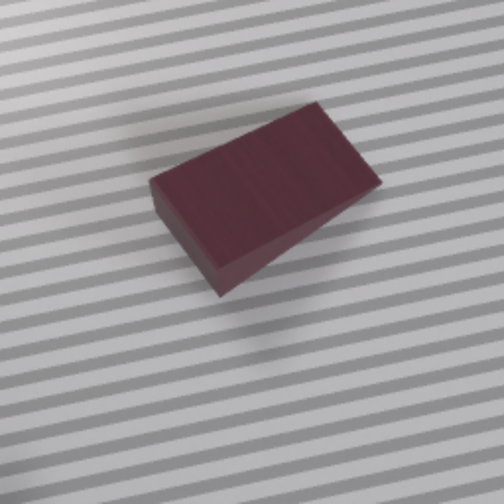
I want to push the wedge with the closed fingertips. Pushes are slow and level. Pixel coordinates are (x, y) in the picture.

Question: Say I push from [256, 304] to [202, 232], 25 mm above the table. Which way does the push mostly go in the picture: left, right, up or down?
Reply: up

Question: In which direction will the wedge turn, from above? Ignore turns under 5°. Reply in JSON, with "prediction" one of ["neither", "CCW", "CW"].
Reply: {"prediction": "CW"}
